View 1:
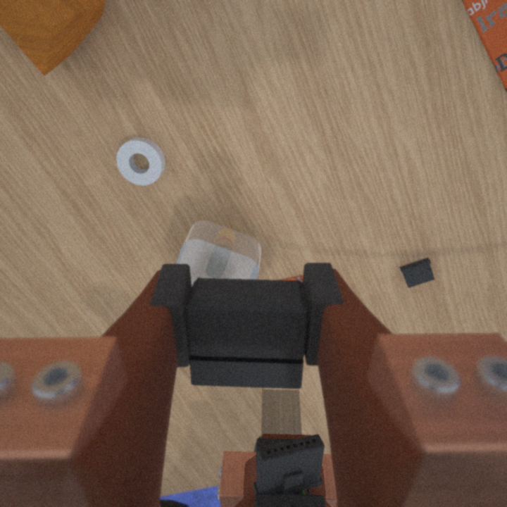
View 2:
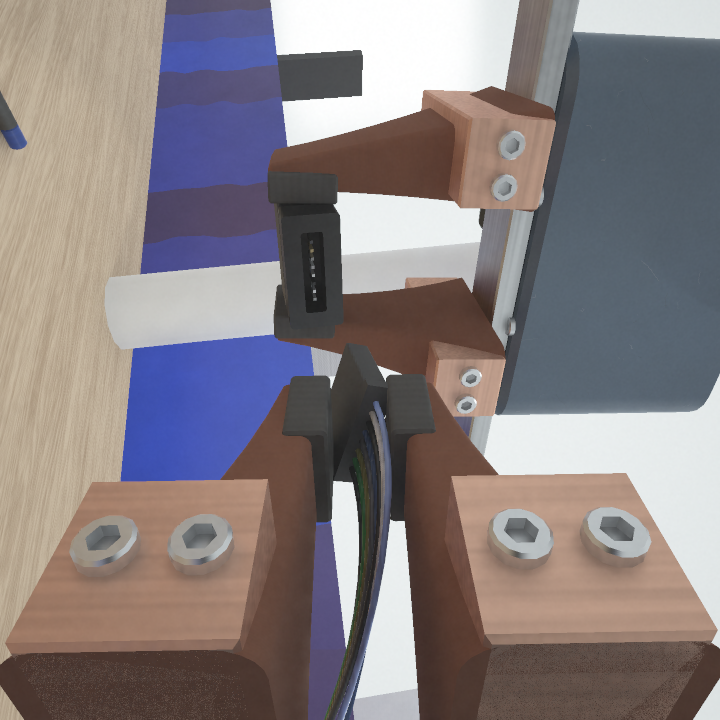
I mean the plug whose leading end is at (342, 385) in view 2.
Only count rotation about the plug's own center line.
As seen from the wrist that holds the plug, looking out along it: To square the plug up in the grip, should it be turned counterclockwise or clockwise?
counterclockwise
